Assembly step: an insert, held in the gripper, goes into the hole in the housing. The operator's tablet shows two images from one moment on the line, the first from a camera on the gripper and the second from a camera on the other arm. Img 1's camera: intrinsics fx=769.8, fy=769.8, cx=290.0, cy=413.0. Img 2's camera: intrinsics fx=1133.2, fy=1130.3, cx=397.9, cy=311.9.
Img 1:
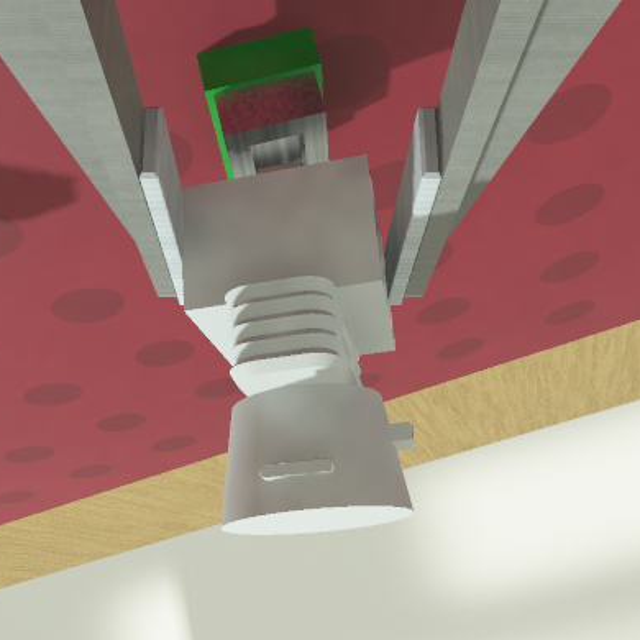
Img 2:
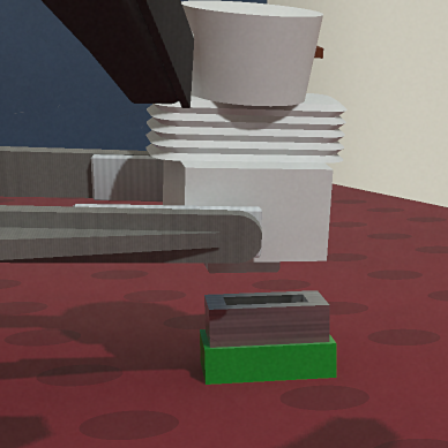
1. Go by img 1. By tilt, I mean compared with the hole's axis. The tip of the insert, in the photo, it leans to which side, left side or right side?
right
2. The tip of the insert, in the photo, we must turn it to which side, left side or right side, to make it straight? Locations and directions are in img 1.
left
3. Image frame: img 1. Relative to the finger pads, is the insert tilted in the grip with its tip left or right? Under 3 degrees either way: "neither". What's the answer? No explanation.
left
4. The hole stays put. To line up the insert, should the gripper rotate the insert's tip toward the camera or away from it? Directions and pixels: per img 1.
Rotate the tip 3° away from the camera.
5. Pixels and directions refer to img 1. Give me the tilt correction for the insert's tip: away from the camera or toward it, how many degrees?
Away from the camera, 3°
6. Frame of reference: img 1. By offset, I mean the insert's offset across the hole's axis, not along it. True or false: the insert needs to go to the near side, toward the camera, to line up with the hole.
False
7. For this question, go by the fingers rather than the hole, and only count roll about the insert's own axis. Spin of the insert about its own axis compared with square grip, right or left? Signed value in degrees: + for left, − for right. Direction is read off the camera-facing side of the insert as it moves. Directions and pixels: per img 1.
11
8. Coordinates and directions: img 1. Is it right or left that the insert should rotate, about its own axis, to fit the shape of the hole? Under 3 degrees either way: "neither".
right
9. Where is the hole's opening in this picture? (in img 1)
[281, 172]
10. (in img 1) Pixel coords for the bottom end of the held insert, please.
[287, 189]
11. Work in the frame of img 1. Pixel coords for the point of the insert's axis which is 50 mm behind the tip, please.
[314, 492]
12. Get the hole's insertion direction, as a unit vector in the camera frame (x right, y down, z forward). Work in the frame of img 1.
[-0.22, -0.93, 0.31]
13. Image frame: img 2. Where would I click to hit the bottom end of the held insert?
[240, 268]
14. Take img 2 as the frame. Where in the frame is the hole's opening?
[265, 299]
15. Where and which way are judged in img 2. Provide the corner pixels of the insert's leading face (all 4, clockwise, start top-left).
[204, 264], [270, 263], [277, 272], [209, 273]
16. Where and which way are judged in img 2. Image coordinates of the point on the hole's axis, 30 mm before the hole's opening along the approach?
[262, 160]
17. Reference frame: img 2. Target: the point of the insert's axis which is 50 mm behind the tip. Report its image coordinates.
[251, 30]
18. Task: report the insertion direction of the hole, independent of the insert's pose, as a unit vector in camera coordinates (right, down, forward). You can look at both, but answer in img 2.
[-0.01, 0.98, 0.21]
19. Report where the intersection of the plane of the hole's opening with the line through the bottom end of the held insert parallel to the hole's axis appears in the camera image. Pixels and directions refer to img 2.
[241, 300]
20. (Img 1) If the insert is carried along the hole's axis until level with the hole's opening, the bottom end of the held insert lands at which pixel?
[278, 153]
